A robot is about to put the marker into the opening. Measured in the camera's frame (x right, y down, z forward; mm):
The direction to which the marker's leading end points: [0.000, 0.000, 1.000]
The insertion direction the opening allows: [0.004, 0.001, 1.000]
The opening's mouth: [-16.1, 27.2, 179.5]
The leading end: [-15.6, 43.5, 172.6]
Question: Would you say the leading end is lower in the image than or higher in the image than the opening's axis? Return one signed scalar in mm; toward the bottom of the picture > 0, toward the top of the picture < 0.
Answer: 16.3
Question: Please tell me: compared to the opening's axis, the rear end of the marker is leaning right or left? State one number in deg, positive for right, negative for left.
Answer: 0
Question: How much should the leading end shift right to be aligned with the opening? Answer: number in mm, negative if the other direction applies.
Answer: -0.5
